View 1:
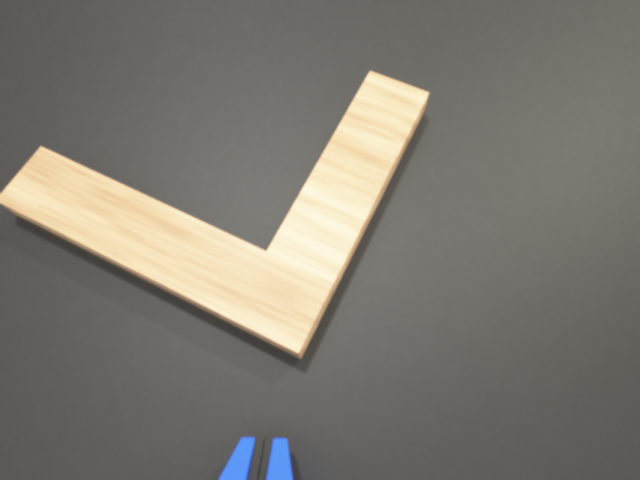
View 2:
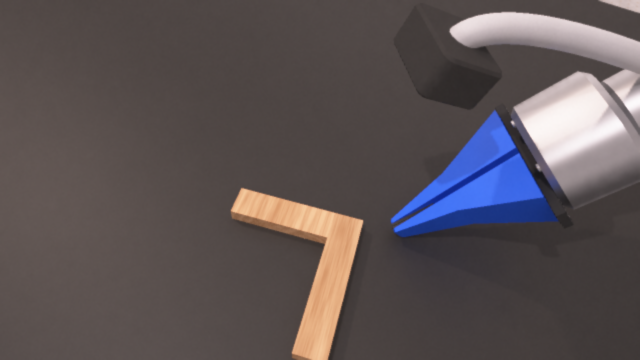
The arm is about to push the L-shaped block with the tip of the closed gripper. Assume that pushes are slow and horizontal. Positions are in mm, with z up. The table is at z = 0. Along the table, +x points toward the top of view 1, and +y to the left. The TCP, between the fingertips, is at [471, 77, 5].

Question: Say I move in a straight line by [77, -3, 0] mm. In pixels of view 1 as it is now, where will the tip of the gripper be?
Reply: [288, 179]

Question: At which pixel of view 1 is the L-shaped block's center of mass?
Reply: [244, 215]

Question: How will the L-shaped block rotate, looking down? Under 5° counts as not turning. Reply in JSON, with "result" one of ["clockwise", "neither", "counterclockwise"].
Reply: {"result": "counterclockwise"}

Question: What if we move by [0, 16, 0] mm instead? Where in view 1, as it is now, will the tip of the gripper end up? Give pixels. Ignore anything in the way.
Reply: [201, 451]

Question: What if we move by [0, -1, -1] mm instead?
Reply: [269, 451]
